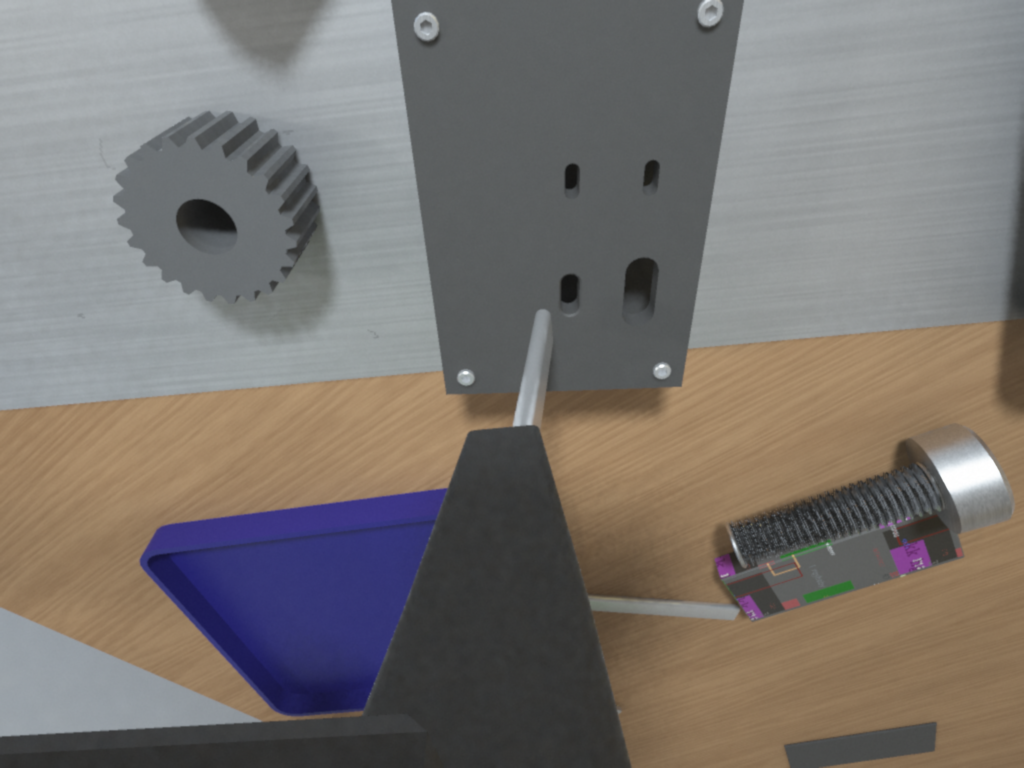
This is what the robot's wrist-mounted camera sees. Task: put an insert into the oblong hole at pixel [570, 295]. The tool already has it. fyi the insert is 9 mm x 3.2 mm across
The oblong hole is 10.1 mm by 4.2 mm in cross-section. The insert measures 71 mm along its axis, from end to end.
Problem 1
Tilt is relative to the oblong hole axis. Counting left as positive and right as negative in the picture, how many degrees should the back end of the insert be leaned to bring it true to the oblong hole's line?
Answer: -7°
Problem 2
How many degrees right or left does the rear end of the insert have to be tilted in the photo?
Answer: 7° right.
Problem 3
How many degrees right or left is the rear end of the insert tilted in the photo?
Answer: 7° left.
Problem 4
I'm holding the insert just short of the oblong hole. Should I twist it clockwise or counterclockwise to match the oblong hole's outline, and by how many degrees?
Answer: Clockwise, 4 degrees.
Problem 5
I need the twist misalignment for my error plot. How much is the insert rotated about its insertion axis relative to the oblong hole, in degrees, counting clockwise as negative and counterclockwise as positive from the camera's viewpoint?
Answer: 4°
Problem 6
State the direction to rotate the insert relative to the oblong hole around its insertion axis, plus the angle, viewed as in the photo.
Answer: clockwise, 4°
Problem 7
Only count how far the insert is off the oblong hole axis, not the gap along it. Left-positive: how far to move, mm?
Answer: -6.2 mm
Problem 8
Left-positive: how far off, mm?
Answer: 6.2 mm
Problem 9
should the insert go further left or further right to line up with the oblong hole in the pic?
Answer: further right
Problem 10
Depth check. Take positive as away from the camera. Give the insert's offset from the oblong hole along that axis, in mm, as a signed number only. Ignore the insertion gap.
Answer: +1.0
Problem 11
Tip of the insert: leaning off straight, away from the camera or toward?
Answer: Away
